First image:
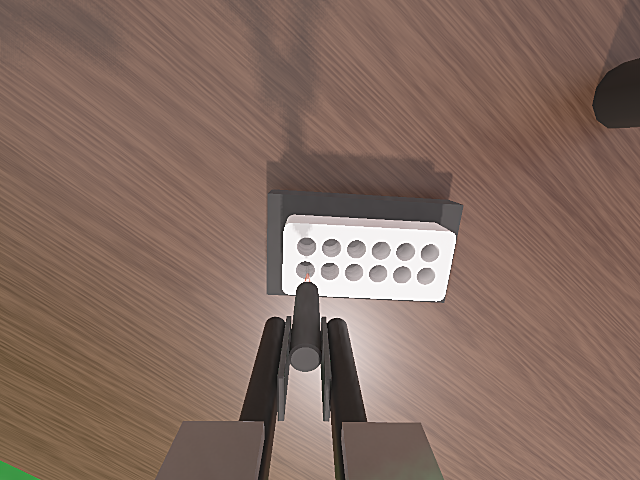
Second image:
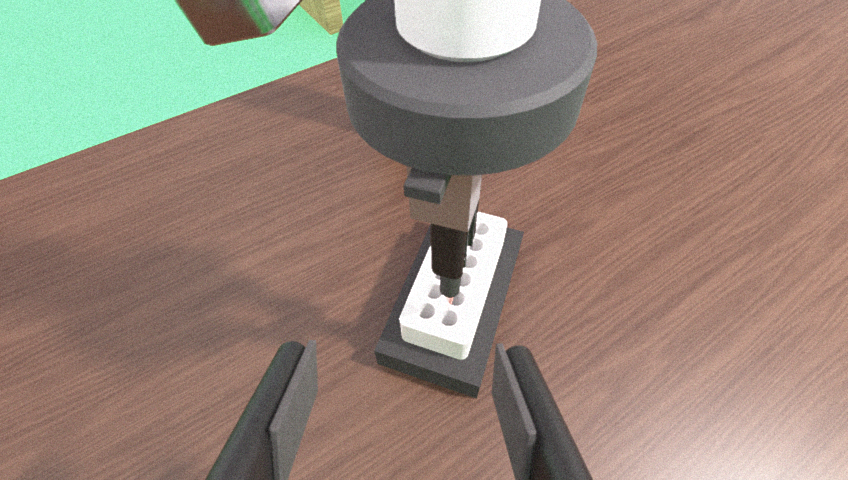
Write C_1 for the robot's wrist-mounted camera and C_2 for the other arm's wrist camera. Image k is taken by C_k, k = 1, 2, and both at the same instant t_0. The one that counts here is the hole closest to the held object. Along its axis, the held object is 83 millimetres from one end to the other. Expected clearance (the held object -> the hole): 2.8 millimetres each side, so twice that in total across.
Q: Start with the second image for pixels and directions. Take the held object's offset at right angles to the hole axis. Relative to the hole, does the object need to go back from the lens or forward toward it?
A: Forward toward the lens, 2 mm.
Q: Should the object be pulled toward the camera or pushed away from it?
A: pulled
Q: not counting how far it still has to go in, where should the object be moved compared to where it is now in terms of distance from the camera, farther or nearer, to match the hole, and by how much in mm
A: nearer, 2 mm
